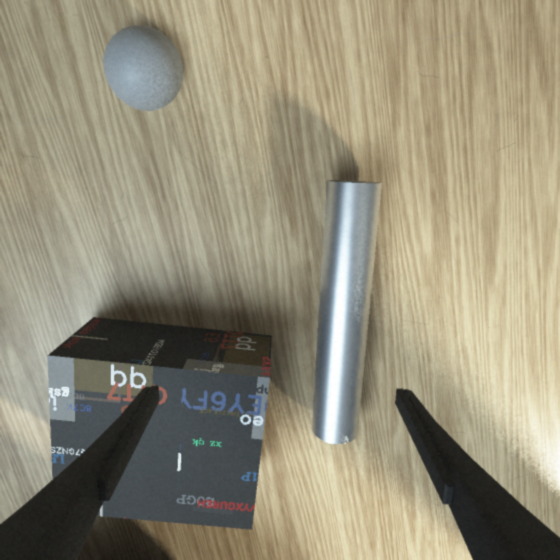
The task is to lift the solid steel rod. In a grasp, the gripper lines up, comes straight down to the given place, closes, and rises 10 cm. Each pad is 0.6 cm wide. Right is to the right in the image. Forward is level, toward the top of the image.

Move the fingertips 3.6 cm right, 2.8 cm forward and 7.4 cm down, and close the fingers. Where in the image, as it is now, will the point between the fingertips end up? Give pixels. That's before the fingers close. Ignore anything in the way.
(354, 258)

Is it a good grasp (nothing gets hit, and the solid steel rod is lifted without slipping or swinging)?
No.

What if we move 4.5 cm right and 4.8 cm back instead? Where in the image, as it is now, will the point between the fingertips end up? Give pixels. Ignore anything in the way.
(404, 514)

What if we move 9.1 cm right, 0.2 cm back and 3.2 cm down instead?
(506, 356)

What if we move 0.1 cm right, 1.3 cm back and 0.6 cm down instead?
(279, 419)

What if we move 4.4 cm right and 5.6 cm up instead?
(494, 543)

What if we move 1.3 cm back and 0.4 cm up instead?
(277, 435)

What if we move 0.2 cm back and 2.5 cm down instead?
(277, 365)

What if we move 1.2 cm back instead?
(277, 426)

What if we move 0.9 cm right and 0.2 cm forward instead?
(305, 388)
